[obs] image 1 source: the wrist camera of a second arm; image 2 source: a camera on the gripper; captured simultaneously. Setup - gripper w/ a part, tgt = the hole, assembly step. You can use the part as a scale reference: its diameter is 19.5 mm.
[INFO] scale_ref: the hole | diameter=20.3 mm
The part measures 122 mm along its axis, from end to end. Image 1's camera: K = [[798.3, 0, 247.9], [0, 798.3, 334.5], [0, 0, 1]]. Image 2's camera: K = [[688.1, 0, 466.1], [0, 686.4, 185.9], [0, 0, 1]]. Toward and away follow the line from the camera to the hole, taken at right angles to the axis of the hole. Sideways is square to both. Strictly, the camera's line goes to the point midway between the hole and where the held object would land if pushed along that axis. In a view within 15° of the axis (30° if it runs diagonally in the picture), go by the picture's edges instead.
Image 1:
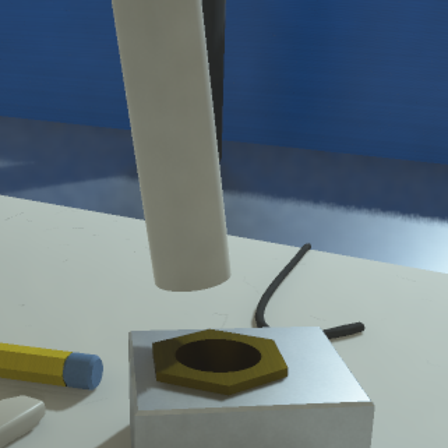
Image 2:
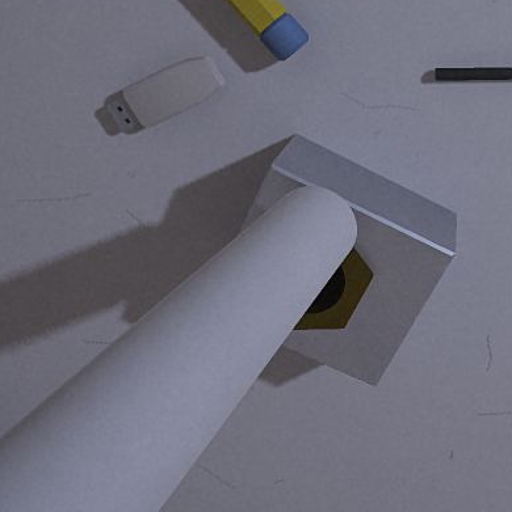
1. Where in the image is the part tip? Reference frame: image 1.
(193, 277)
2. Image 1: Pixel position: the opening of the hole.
(218, 354)
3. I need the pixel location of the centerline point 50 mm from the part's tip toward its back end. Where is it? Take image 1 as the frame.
(165, 70)
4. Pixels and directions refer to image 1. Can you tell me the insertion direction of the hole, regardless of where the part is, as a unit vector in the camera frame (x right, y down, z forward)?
[-0.04, 0.93, 0.36]
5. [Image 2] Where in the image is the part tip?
(315, 226)
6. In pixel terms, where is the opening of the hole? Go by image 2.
(305, 279)
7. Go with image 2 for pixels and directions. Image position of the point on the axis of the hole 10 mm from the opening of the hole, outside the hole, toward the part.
(296, 299)
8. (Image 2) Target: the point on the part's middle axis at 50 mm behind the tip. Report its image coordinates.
(209, 339)
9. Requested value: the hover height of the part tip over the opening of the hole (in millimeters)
12.4 mm
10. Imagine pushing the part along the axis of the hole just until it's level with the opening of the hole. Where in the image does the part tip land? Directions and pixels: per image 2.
(326, 205)
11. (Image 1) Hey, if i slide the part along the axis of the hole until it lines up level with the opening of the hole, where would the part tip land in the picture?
(192, 323)
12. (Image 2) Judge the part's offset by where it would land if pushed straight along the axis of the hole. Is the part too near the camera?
Yes
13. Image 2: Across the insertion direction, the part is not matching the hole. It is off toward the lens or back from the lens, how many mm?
Toward the lens, 21.4 mm.
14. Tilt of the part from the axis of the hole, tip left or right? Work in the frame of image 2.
Right
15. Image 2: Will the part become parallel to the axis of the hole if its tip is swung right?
No
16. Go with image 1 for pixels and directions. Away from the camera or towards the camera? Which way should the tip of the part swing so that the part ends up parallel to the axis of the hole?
Towards
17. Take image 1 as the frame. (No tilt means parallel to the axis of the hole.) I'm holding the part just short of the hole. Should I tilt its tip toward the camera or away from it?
Toward the camera.
